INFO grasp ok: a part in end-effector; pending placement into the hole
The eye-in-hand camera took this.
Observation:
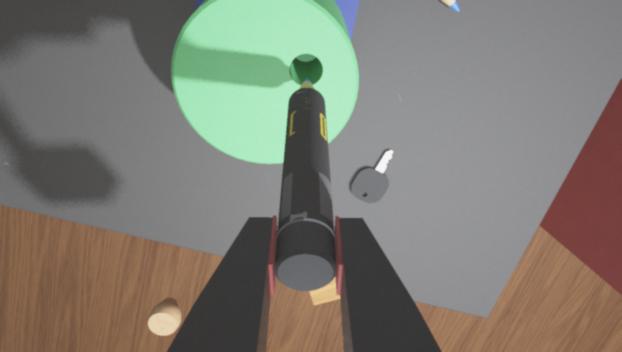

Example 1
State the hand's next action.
Swing the part's rear end 2° closer to the camera, pivoting on its leading end. Shift the part 3.4 mm closer to the camera. Then guide it straight in.
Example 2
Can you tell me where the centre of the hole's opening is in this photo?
[306, 70]
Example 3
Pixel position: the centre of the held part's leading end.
[306, 80]
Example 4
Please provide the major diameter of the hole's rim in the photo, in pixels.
34 px
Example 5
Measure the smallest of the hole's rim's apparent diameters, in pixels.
33 px
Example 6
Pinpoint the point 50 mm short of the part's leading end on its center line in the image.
[306, 129]
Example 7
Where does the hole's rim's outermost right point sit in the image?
[323, 70]
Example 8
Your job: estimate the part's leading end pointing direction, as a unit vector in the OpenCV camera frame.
[0.00, -0.60, 0.80]
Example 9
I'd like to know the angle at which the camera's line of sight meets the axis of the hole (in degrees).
20°
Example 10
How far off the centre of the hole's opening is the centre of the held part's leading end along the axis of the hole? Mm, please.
5.0 mm
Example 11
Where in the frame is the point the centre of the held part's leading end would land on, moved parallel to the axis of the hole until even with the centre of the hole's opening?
[306, 76]
